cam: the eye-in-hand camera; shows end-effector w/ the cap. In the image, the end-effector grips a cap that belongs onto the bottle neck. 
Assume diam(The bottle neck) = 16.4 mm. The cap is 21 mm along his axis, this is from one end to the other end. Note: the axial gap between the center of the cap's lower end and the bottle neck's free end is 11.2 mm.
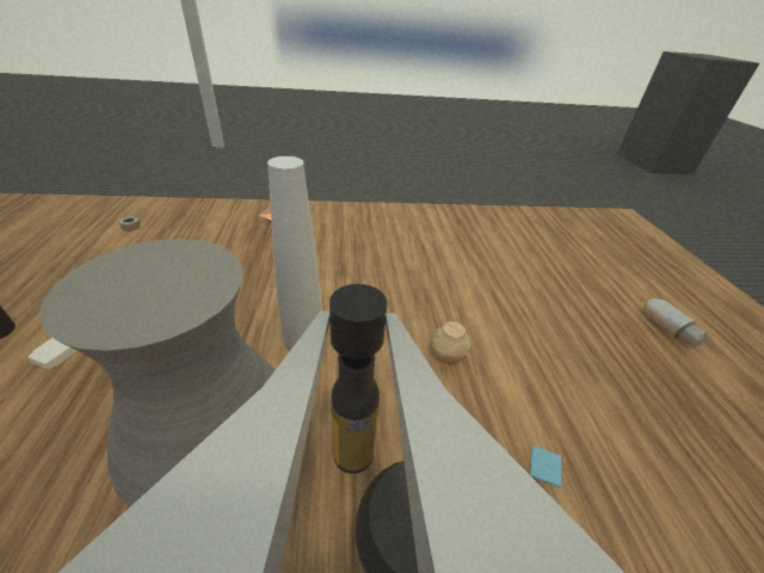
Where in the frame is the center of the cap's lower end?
(357, 339)
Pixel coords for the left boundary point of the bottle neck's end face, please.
(338, 356)
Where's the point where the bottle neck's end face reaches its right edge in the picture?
(375, 357)
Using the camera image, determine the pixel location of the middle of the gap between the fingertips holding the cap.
(358, 316)
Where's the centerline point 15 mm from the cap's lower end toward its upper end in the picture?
(358, 312)
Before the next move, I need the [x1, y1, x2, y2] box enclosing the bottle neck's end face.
[338, 343, 375, 371]
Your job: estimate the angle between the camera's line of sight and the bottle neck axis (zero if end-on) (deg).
41
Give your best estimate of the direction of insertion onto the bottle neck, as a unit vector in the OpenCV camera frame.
[-0.06, 0.78, 0.62]
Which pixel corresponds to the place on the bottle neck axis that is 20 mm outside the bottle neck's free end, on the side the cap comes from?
(357, 323)
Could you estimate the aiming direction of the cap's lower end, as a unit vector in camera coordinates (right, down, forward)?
[-0.06, 0.78, 0.62]
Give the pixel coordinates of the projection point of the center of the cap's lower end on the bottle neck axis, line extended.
(357, 339)
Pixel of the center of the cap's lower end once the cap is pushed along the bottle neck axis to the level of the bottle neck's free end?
(356, 356)
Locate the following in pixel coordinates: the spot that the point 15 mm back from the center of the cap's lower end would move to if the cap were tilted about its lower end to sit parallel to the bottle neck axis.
(358, 312)
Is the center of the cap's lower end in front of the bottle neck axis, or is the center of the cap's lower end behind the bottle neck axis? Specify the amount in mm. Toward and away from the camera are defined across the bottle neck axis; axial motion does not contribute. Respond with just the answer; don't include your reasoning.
0.1 mm behind
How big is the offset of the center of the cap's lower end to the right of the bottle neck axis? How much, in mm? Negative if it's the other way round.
0.0
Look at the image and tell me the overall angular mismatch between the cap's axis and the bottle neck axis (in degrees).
0
